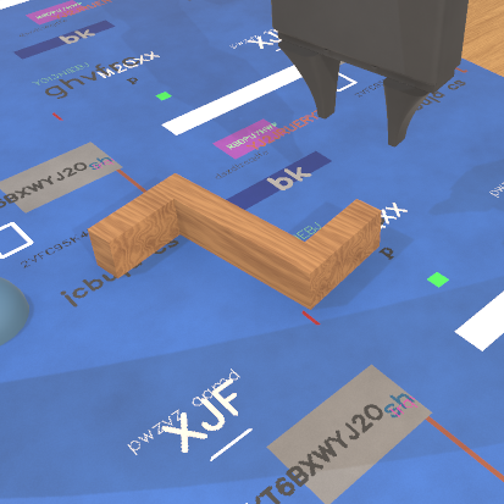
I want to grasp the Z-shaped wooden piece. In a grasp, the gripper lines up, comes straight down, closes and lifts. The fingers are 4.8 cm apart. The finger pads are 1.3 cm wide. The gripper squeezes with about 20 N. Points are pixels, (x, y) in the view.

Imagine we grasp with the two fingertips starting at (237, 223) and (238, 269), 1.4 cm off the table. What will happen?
A finger hits the Z-shaped wooden piece on the way in.
